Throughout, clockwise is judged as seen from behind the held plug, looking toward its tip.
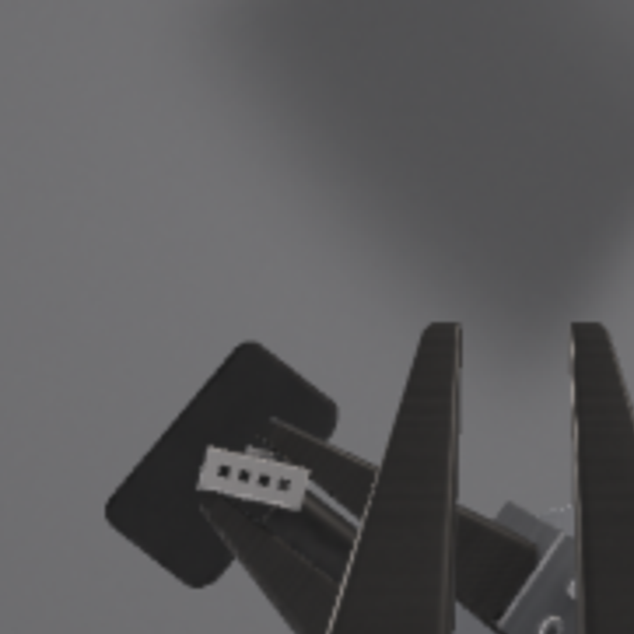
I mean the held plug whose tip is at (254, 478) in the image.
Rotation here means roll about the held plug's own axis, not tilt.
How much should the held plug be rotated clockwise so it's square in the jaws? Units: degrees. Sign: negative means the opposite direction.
-24
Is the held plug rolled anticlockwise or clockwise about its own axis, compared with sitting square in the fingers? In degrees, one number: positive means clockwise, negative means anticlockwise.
24
